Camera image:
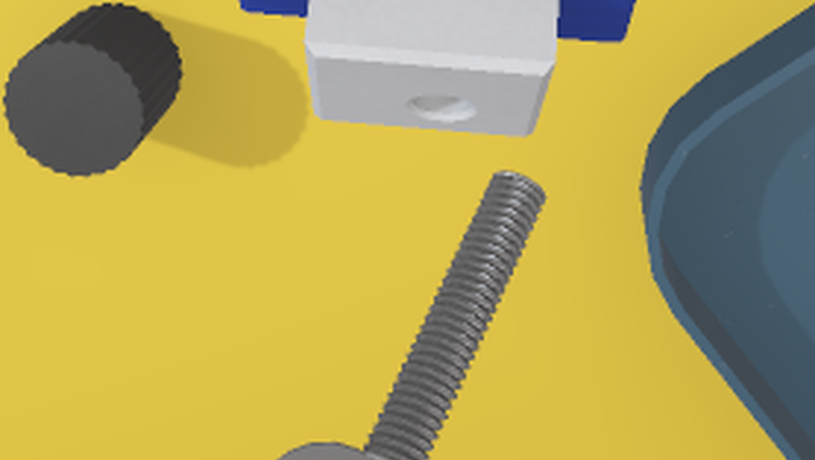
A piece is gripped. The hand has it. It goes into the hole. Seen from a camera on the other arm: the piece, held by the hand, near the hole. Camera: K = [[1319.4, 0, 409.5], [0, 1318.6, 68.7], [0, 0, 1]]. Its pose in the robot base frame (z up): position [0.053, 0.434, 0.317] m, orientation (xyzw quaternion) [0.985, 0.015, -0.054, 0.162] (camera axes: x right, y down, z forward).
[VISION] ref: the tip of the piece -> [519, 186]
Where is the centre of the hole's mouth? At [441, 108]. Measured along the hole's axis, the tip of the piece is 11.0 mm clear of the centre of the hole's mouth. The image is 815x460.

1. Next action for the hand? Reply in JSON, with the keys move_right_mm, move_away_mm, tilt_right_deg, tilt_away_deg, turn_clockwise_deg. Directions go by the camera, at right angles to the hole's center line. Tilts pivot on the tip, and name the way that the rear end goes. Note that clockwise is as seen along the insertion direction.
{"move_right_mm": -8.7, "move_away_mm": 8.7, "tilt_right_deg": 20, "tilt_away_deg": 7, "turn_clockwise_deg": 0}

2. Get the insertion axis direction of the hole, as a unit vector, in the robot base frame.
[0.00, 0.75, -0.66]

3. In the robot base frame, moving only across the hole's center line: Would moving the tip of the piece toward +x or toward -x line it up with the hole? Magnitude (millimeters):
-x, 9.1 mm
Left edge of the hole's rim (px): [411, 106]
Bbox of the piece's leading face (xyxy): [493, 169, 546, 202]
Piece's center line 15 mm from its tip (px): [458, 317]
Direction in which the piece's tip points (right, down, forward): [0.42, -0.79, 0.44]
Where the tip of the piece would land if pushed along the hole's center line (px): [525, 83]
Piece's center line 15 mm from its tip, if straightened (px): [511, 336]
